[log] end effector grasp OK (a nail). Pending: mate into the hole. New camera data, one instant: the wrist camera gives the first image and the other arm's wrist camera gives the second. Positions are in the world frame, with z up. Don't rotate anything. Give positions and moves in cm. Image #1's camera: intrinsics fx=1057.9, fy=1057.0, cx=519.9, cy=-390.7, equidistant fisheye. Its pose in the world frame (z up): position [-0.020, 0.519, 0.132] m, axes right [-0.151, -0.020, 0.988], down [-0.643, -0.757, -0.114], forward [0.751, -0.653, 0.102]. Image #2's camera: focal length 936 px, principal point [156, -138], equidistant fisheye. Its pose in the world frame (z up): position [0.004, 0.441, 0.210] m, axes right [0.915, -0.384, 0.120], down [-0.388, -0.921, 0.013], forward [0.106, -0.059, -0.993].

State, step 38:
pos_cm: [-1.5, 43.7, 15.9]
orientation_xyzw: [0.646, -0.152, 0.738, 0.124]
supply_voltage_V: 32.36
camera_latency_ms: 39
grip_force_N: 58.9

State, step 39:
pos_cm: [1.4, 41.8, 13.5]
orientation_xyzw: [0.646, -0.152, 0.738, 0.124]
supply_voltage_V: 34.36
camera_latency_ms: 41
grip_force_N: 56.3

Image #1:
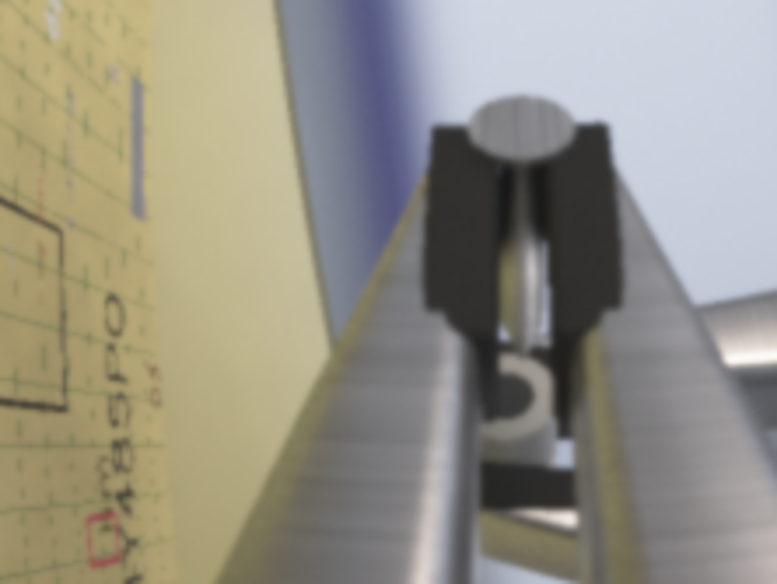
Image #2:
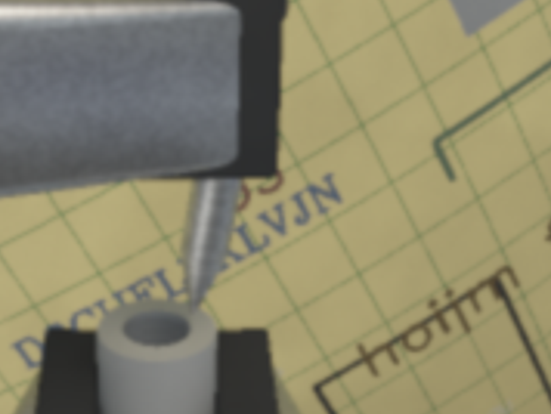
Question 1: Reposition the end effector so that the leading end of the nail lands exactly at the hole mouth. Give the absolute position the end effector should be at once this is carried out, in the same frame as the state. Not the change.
[1.0, 41.6, 13.3]

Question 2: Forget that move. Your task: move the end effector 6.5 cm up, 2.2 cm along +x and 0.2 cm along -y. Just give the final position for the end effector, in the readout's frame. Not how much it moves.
[3.6, 41.6, 20.0]

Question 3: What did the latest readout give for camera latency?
41 ms
